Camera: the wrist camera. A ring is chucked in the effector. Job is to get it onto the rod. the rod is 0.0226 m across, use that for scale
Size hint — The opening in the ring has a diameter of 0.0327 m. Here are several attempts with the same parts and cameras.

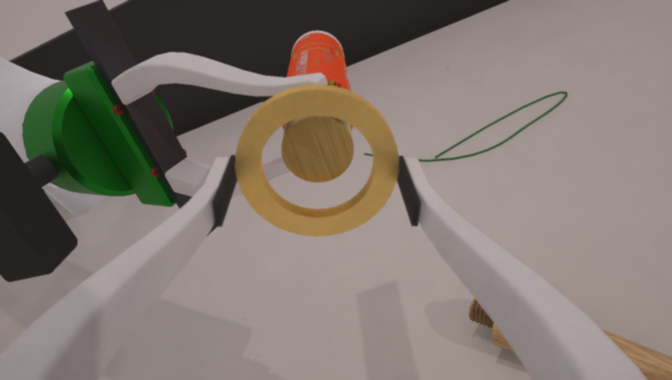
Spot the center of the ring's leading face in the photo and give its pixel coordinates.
(317, 161)

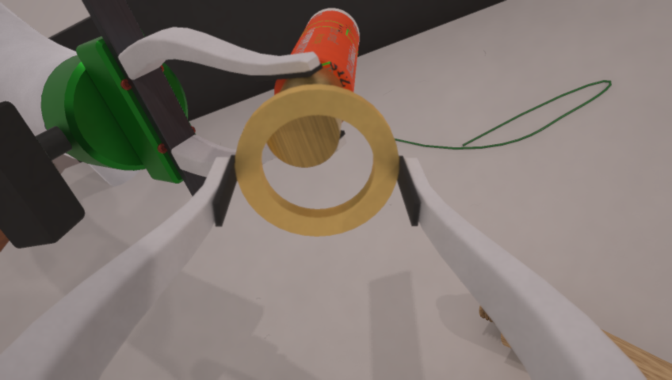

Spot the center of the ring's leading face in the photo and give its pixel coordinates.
(317, 161)

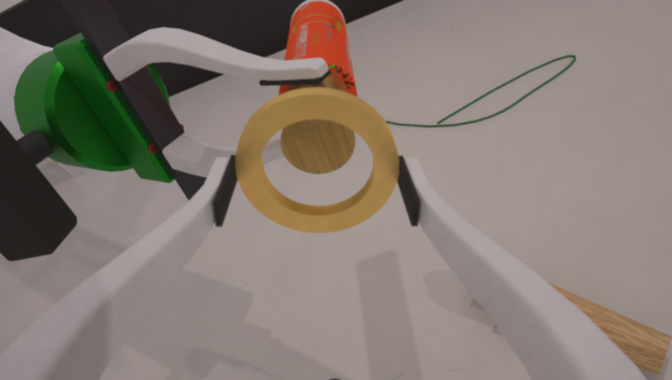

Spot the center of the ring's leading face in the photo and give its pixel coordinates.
(317, 161)

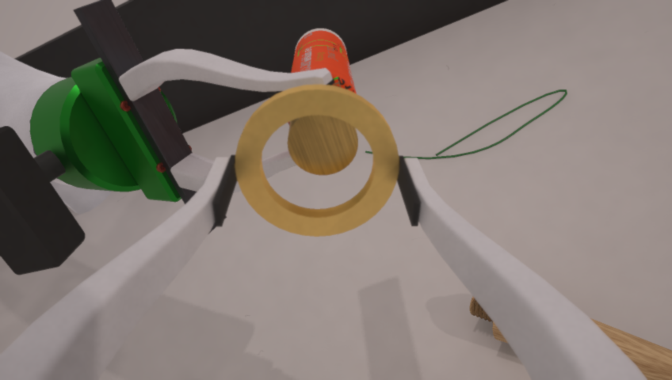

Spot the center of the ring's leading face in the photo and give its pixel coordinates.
(317, 161)

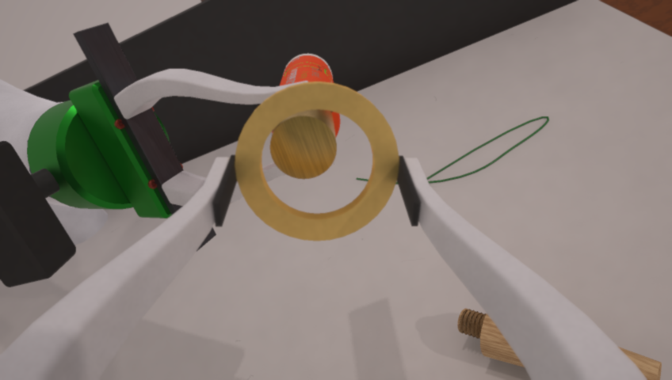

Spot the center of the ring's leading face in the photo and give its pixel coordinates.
(317, 162)

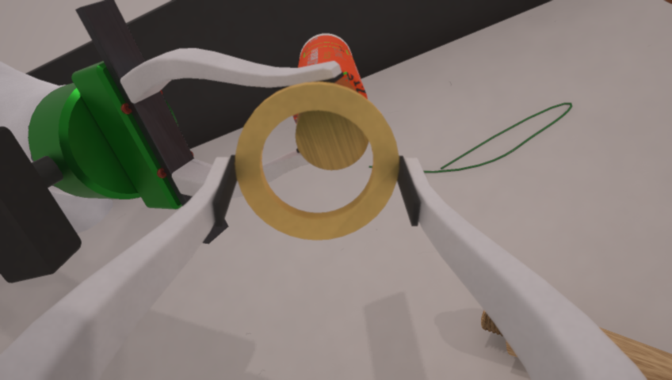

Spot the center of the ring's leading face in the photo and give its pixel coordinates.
(317, 162)

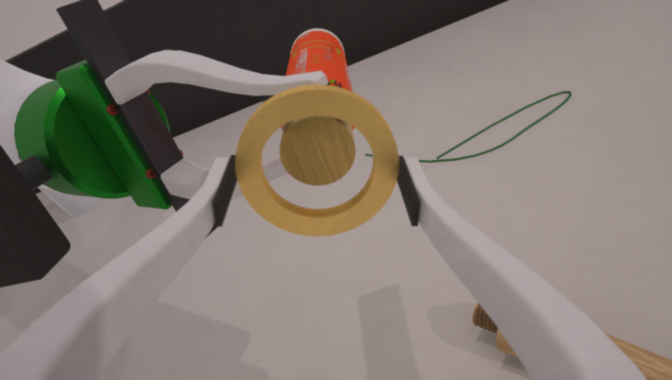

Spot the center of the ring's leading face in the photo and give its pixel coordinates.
(317, 161)

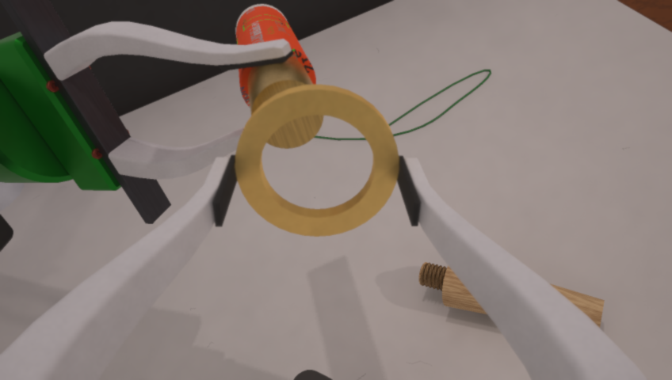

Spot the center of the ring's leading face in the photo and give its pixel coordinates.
(317, 161)
